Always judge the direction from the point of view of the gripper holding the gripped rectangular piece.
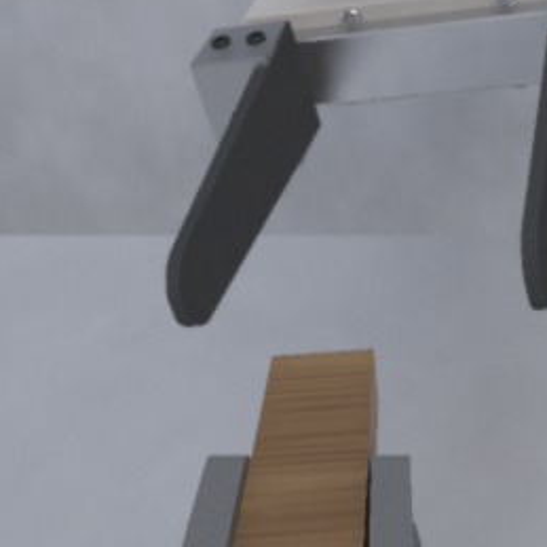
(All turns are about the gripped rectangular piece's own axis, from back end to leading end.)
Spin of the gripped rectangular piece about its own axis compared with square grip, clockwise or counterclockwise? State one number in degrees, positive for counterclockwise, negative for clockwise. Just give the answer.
5
